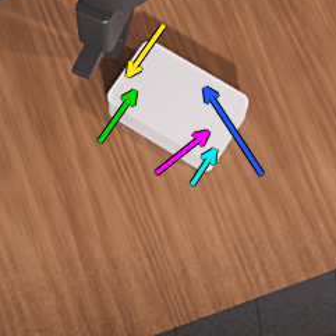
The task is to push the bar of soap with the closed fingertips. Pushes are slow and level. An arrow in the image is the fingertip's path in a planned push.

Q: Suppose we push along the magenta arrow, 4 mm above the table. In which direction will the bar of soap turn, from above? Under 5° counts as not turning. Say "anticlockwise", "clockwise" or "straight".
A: anticlockwise
